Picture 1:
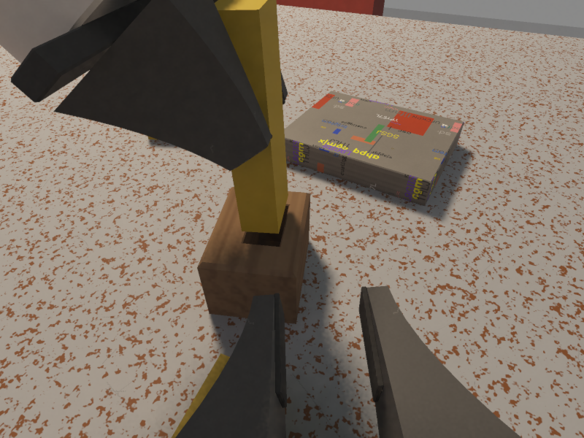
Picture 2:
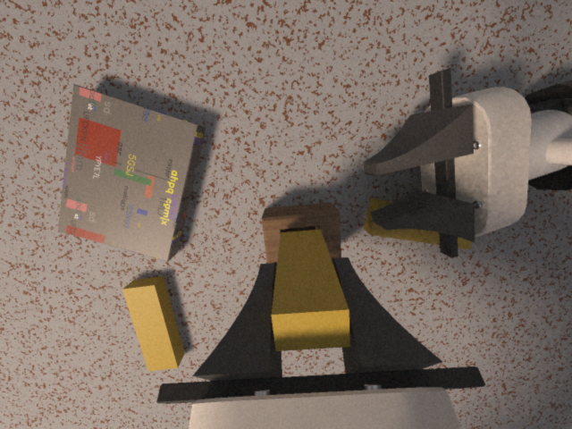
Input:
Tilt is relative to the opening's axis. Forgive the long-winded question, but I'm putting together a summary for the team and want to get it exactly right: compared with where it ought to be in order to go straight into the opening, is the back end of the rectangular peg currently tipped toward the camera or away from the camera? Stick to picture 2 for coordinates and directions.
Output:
Away
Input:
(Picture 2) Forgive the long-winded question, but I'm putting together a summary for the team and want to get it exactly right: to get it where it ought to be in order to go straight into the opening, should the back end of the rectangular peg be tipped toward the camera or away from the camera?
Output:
Toward
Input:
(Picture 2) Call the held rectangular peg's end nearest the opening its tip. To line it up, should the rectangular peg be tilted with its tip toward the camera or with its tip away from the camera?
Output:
Tilt it 2° with its tip away from the camera.
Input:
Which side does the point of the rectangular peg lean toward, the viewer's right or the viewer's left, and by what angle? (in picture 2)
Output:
The viewer's right, 2°
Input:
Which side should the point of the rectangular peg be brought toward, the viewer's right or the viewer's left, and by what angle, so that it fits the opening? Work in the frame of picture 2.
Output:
The viewer's left, 2°
